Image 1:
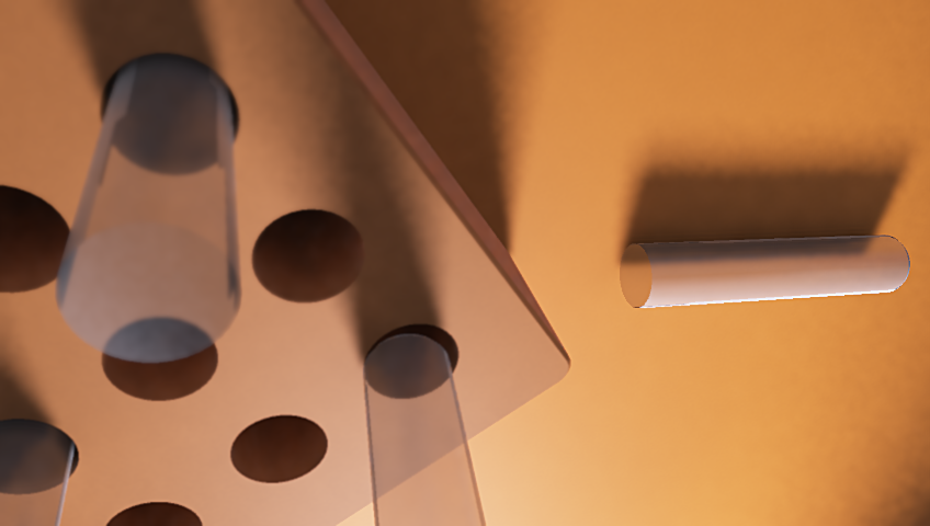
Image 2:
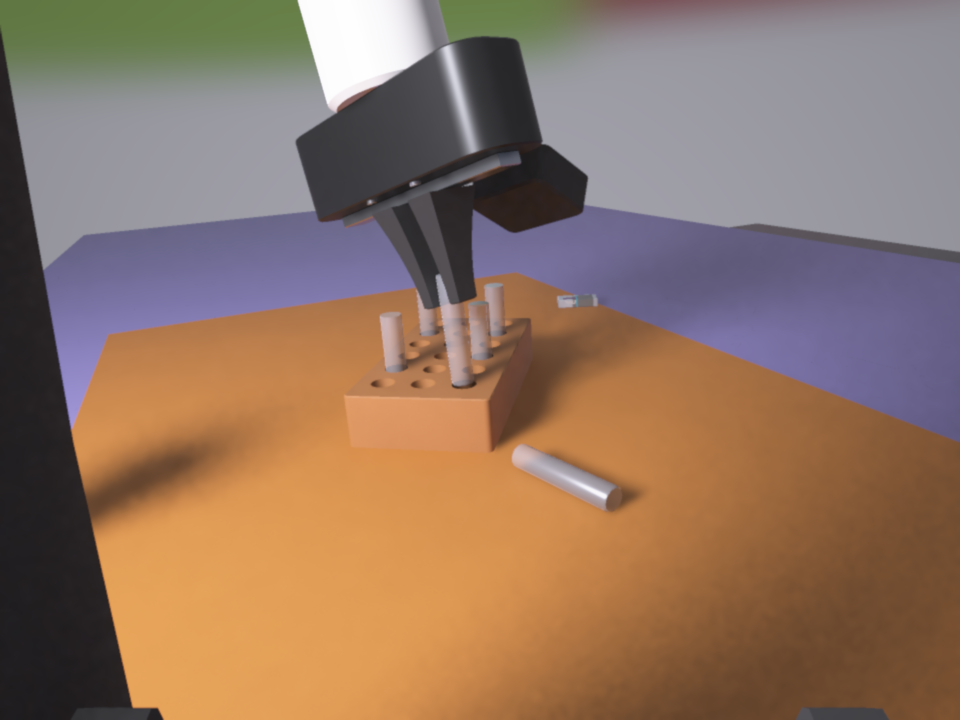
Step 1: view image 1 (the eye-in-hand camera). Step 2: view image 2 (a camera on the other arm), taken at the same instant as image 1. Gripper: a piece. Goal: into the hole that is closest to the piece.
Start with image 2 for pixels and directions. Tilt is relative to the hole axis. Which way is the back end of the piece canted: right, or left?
It's canted left.

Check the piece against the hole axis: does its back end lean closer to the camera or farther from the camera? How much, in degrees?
Farther, 4.4°

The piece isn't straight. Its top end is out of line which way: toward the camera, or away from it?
away

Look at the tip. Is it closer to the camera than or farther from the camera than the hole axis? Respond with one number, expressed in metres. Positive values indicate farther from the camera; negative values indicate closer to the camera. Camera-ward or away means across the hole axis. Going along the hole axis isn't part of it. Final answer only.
0.0010

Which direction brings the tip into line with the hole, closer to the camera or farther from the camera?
Closer
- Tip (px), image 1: (405, 364)
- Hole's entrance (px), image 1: (411, 362)
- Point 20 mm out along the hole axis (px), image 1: (448, 476)
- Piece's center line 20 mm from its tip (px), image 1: (423, 483)
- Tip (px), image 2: (463, 382)
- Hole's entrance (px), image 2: (464, 384)
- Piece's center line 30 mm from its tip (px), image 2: (455, 326)
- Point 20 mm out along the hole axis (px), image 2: (461, 347)
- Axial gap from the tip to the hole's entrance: 0.0007 m
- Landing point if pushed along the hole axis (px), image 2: (463, 383)
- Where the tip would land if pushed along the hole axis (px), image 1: (404, 361)

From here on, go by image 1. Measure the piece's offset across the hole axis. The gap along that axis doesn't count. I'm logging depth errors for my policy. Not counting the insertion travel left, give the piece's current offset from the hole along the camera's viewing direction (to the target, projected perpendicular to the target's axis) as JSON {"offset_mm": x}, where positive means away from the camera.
{"offset_mm": -0.6}

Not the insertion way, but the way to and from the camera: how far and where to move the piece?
0.6 mm farther from the camera
